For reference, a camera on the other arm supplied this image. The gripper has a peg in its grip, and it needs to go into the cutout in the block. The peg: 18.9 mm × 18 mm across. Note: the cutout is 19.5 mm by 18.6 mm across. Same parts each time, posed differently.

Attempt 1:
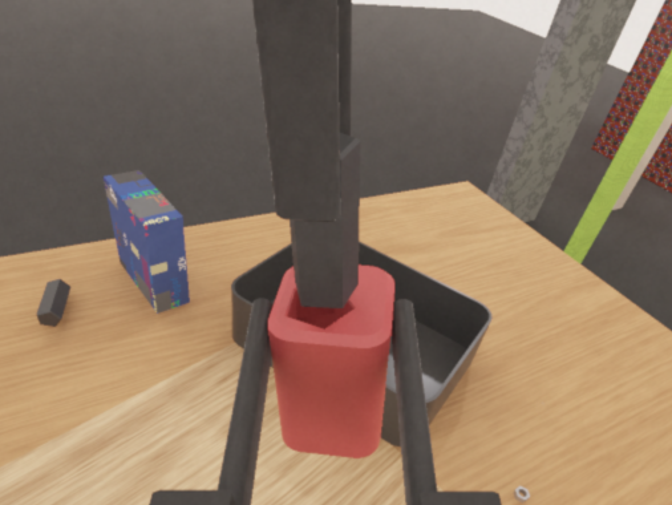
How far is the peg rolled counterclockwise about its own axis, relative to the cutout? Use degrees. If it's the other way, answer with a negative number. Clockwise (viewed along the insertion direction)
20.0
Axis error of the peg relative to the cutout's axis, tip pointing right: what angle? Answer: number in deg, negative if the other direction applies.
1.0
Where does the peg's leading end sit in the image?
(325, 291)

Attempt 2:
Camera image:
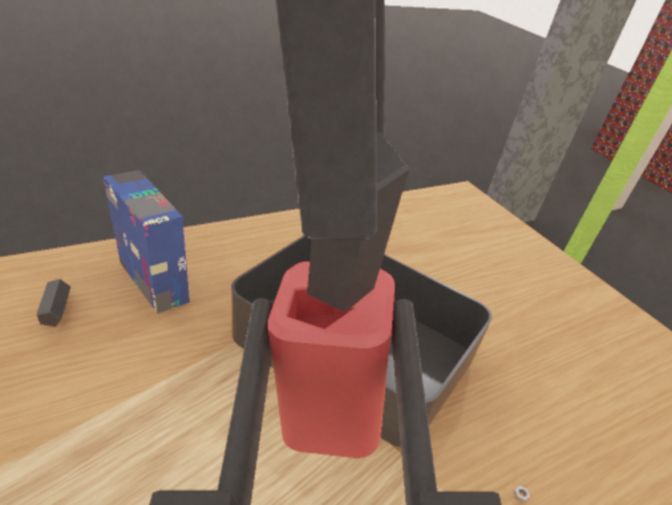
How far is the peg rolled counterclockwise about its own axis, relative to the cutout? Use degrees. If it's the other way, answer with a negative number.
0.0
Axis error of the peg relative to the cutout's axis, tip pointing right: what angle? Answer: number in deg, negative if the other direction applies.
-5.6
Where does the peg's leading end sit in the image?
(338, 284)
